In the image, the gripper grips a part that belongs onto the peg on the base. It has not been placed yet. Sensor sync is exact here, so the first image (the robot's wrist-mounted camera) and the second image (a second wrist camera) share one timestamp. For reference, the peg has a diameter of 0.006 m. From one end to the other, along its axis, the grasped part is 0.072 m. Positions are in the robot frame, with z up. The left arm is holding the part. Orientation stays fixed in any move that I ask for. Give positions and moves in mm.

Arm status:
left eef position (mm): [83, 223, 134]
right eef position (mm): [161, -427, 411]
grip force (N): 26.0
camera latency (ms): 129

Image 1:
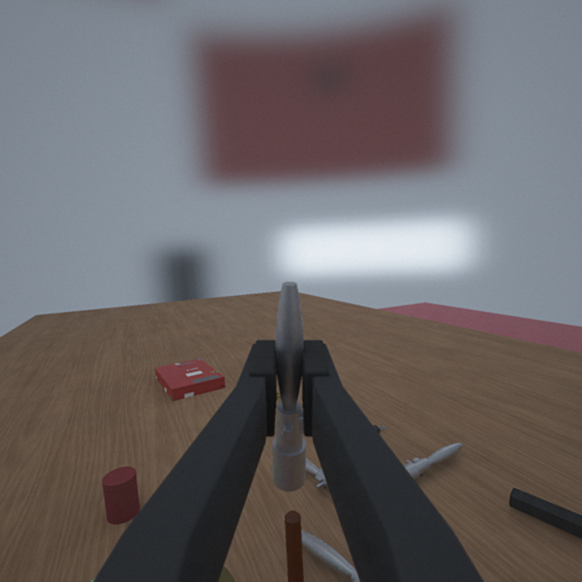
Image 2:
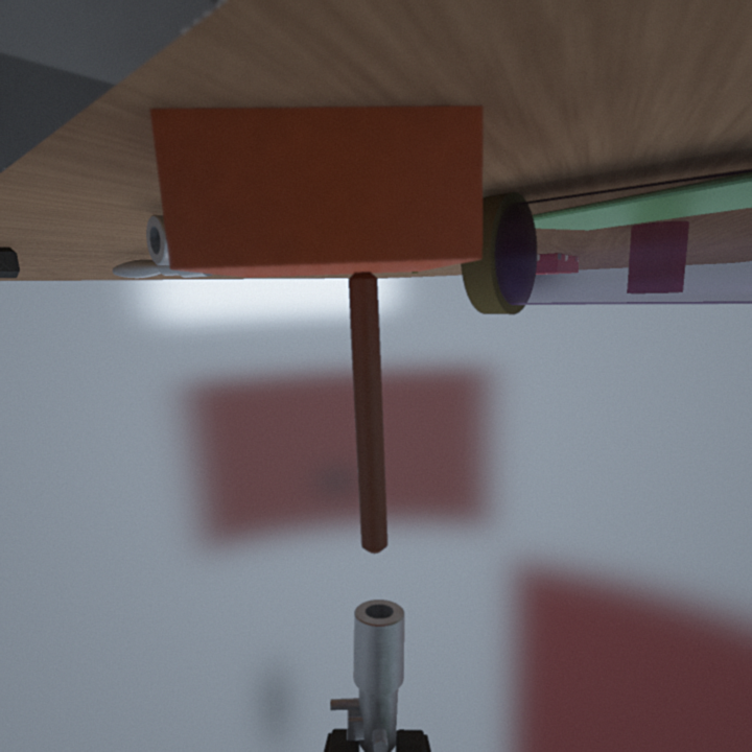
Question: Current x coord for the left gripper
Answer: 83

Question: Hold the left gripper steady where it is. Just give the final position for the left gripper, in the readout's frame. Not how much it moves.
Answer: [83, 223, 134]

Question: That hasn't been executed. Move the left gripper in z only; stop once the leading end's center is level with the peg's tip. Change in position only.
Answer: [0, 0, -15]
